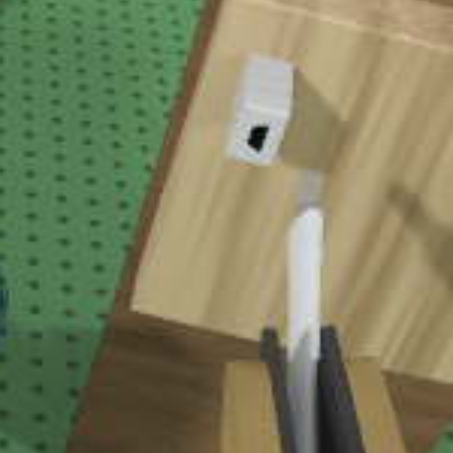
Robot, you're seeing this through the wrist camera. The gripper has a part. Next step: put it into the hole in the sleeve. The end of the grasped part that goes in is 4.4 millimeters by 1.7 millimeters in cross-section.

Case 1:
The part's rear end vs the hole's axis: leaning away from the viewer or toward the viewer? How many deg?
4° away
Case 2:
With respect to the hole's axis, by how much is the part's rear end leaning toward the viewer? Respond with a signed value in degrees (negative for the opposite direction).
-4
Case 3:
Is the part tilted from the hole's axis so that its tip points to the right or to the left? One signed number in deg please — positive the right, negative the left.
-2
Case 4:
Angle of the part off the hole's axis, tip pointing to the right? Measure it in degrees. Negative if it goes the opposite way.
-2
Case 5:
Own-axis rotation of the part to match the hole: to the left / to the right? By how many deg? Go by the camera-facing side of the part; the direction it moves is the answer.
Hard to tell from this view: probably between 21° left and 8° right. I'd look again from closer, or from another side.
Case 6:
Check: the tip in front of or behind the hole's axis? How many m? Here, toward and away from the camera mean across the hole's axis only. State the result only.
0.0015 m behind
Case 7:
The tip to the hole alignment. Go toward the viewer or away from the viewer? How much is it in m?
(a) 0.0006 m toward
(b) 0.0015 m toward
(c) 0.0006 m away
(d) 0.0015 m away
b
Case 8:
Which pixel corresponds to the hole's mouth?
x=257, y=137
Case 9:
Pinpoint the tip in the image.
x=306, y=177
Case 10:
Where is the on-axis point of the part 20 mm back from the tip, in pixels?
x=304, y=282
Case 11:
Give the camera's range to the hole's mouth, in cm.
18.7 cm
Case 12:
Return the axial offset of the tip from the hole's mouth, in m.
0.0064
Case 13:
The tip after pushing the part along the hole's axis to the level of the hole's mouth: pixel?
x=307, y=149
